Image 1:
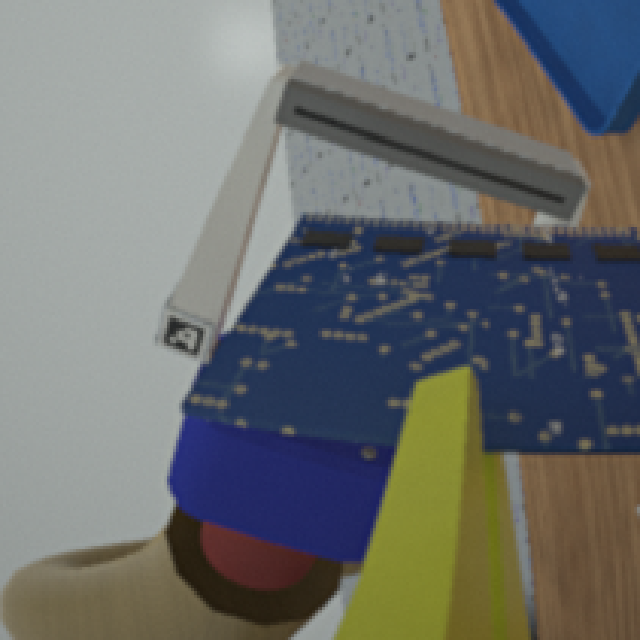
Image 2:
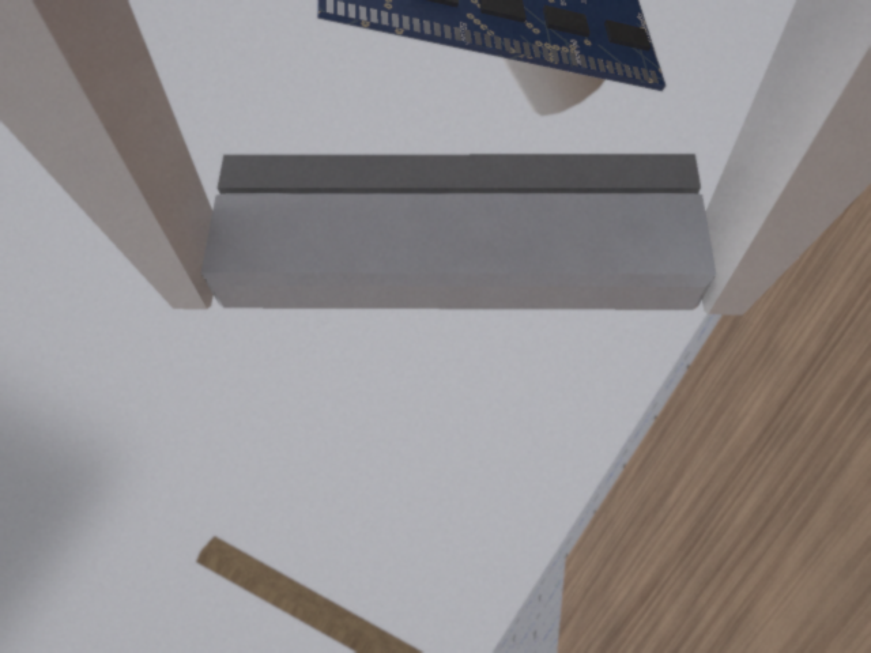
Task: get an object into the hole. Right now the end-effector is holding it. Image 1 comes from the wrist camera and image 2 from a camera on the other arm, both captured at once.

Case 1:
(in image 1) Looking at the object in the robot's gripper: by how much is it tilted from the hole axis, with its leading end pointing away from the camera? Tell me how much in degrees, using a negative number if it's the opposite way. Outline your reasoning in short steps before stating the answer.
Leading end at x=469, y=226
30 mm back along its center line: x=464, y=299
If it were straight, that would be at x=476, y=312
The difference has a component of 12.2 px closer to the camera
At about 4.73 px/mm, that's 12.2 / 4.73 = 2.6 mm
Its tail end leans asin(2.6 / 30) = 5° that way, so its leading end points farther from the camera
=> 5

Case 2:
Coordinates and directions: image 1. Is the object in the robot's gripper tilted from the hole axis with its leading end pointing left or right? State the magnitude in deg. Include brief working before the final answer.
Leading end at x=469, y=226
30 mm back along its center line: x=464, y=299
If it were straight, that would be at x=476, y=312
The difference has a component of 11.3 px left
At about 5.93 px/mm, that's 11.3 / 5.93 = 1.9 mm
Its tail end leans asin(1.9 / 30) = 4° that way, so its leading end points right
=> right, 4°

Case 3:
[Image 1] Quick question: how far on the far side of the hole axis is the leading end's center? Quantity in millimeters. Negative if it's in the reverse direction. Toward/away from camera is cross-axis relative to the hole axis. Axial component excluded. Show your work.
Image 1: leading end at x=469, y=226, hole at x=433, y=157
Image 2: leading end at x=503, y=55, hole at x=457, y=173
Let g be the gap along the axis, d the offset away from image 1's camera, and s the offset to the right in image 1
s ≈ 7.5 mm
In image 1 it looks 14.4 mm out along the axis: 0.4 g + 0.92 d - 0.05 s = 14.4
In image 2 it looks 22.0 mm out along the axis: 0.78 g + 0.57 d - 0.24 s = 22.0
Solving: g = 27.5 mm, d = 4.1 mm
=> 4.1

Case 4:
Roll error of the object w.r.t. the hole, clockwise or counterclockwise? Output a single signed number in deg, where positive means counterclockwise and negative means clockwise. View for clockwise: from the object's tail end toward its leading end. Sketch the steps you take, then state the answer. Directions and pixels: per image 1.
Across its leading end, its midline runs from x=310, y=216 to x=629, y=230
Matched to the hole, that would run from x=318, y=168 to x=613, y=277
So it's rolled about 19° counterclockwise
=> 19

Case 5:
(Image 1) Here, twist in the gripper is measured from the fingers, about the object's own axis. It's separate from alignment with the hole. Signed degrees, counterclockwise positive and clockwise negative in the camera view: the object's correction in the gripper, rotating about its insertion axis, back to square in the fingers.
25°

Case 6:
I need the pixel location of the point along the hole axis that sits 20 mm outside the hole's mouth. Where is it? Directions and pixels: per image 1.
x=433, y=194

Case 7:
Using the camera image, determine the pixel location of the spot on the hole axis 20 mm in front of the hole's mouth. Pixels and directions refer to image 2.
x=458, y=87

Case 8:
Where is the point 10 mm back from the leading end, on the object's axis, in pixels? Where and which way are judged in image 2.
x=497, y=20

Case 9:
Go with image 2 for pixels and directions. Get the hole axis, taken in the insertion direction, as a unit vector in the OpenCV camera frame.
[-0.02, 0.88, -0.47]

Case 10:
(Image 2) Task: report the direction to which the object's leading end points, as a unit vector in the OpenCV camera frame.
[0.07, 0.85, -0.52]

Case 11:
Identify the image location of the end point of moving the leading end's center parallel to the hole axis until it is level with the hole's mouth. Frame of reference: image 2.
x=506, y=170

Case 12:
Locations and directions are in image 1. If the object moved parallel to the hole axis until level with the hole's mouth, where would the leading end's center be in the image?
x=464, y=171
